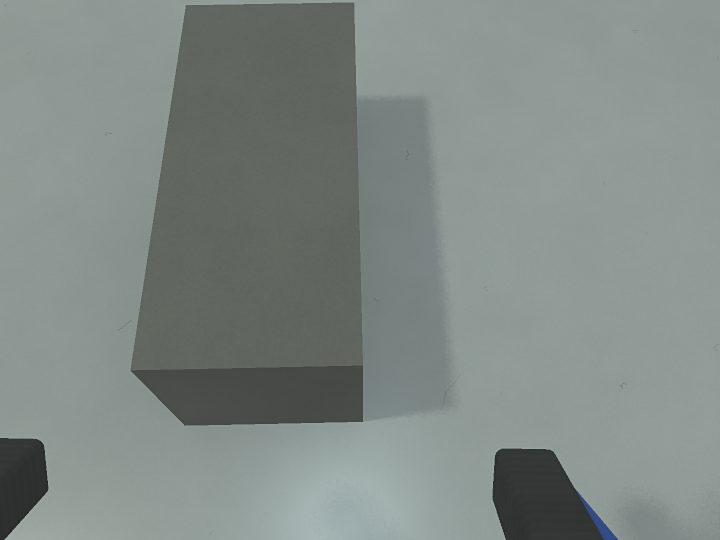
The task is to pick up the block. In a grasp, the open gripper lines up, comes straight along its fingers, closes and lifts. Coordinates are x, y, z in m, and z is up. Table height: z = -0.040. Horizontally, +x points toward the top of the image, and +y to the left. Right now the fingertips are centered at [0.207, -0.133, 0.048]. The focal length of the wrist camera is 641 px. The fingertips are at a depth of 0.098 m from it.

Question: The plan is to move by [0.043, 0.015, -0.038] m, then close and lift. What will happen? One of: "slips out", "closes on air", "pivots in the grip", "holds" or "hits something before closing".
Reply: holds

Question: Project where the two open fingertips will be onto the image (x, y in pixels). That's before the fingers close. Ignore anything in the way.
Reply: [94, 308] and [381, 313]

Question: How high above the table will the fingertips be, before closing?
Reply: 0.050 m

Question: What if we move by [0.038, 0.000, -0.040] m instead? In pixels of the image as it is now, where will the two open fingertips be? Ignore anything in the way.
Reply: [157, 334] and [446, 339]

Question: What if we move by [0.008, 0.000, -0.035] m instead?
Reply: [129, 460] and [458, 467]
